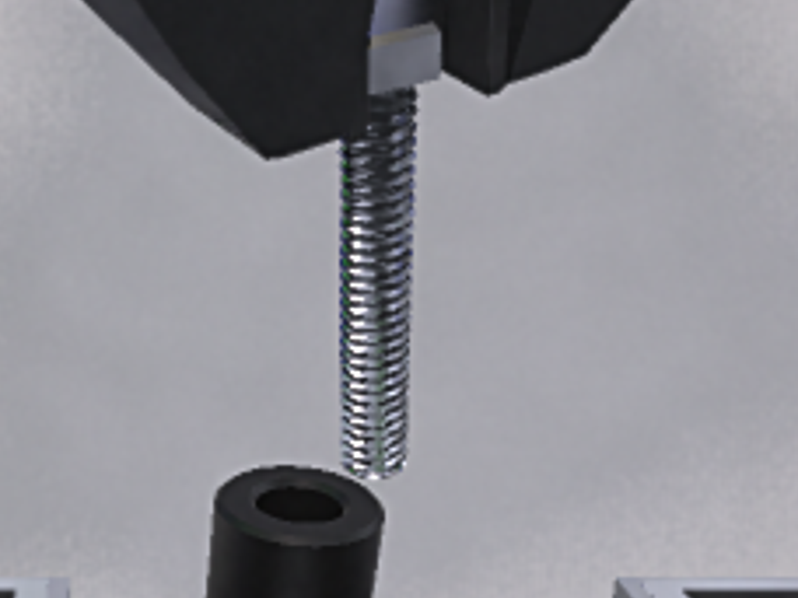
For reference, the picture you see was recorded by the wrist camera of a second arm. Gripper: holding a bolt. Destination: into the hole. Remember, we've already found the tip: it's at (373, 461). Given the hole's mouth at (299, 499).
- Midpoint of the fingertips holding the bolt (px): (387, 93)
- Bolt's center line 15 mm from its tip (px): (376, 237)
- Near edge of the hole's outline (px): (296, 519)
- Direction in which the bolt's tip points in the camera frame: [0.11, 0.75, 0.66]
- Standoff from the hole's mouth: 4 mm
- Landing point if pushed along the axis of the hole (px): (366, 514)

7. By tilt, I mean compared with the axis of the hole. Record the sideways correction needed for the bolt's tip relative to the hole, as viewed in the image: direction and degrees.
Left, 6°

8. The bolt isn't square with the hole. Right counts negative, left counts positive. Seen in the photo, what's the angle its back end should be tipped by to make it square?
-6°

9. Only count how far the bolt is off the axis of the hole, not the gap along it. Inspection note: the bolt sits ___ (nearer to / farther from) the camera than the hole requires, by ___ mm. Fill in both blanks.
Nearer to, 1 mm

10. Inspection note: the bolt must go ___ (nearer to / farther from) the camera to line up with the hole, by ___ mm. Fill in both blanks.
Farther from, 1 mm

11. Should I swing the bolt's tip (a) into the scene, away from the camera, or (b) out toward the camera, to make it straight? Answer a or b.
b

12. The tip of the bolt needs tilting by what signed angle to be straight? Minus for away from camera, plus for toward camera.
+13°
